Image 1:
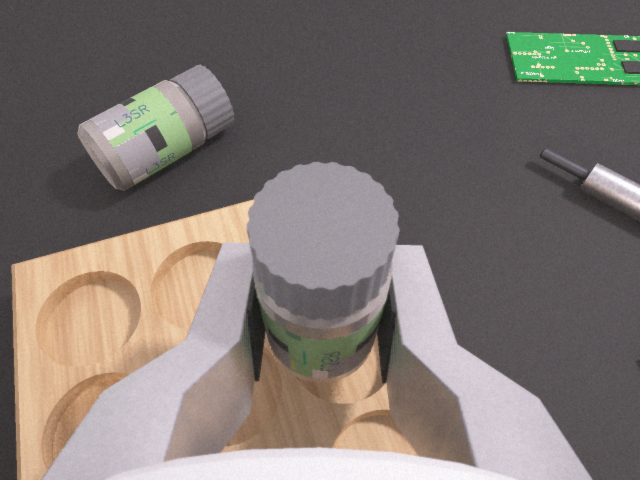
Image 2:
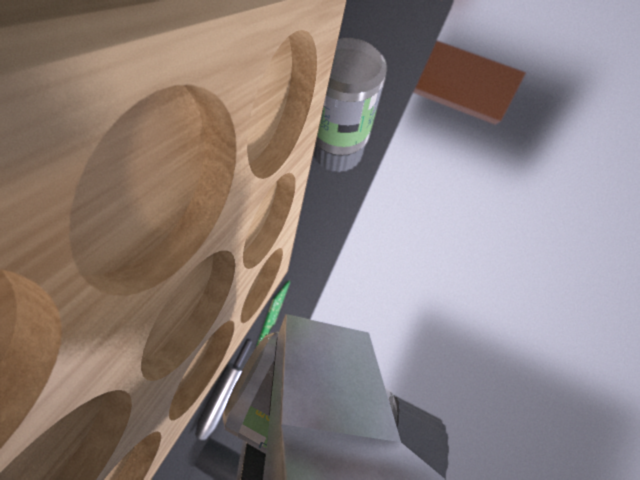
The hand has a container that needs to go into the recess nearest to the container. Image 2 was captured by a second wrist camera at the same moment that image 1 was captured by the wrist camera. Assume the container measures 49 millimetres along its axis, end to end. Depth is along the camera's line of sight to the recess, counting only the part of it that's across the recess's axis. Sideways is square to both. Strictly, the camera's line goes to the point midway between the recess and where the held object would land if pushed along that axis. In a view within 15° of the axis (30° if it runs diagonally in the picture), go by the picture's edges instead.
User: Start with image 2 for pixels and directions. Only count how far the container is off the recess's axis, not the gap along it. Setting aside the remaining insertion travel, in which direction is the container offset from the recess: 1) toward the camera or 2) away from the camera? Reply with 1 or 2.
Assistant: 1

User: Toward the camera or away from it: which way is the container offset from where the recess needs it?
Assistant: Toward

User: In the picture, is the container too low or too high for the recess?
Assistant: It's too high in the picture.

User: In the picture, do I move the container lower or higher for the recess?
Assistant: Move it lower in the picture.

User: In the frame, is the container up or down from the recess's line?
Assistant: It's up from the line in the frame.
